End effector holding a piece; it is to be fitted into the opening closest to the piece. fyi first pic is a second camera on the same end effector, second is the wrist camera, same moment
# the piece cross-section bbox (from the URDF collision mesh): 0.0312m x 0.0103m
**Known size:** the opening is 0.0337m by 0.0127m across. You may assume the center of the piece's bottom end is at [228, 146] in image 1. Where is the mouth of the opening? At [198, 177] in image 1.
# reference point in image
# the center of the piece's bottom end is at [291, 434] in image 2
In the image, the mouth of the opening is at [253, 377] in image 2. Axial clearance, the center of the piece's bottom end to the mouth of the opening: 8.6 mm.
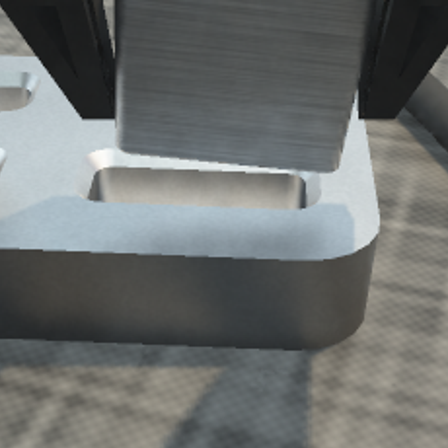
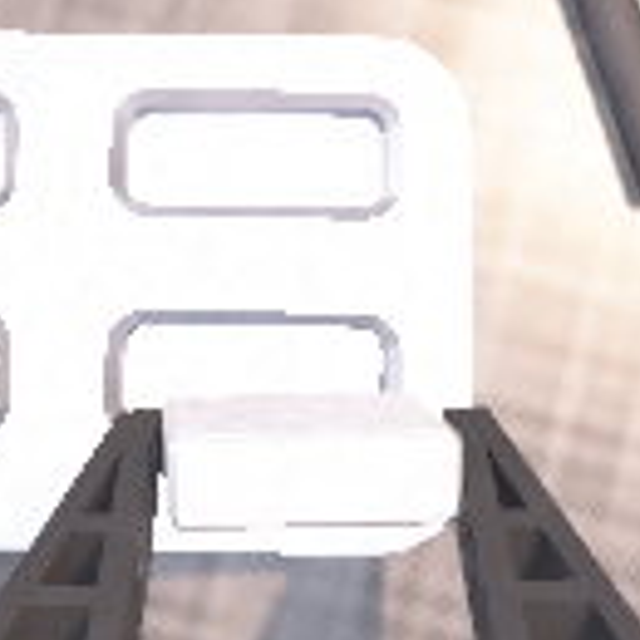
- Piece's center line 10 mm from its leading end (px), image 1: [235, 79]
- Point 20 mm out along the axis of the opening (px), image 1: [197, 42]
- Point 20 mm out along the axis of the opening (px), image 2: [253, 381]
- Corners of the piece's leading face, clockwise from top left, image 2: [168, 402], [411, 397], [412, 466], [169, 472]
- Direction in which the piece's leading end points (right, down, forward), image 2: [-0.08, -0.02, 1.00]
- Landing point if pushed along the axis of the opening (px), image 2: [289, 430]
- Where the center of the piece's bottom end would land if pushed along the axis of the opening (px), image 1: [227, 201]
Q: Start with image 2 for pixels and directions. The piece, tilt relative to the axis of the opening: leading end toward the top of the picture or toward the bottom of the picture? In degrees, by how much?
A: 7° up
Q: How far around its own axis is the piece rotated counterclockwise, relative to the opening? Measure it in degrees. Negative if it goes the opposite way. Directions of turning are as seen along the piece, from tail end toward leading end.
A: 2
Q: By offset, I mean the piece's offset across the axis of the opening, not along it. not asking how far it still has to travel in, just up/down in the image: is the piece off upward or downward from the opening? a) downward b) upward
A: a
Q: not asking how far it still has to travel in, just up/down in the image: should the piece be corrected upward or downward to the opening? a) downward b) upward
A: b
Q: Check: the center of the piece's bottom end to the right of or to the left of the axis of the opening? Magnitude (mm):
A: 4.6 mm right
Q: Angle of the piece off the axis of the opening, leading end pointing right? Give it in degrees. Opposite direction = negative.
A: -5
